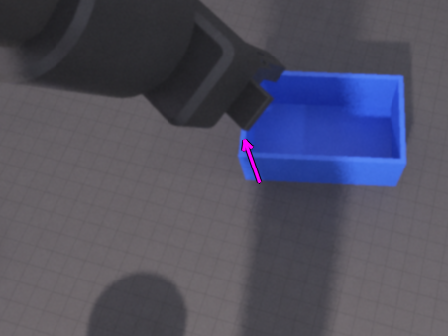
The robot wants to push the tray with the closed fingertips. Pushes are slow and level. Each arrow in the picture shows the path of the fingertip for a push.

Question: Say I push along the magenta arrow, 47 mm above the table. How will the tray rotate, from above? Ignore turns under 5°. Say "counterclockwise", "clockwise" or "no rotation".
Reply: clockwise

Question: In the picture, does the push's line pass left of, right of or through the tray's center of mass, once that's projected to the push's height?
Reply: Left of it

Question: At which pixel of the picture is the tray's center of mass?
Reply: [322, 131]

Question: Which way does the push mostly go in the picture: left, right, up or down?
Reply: up
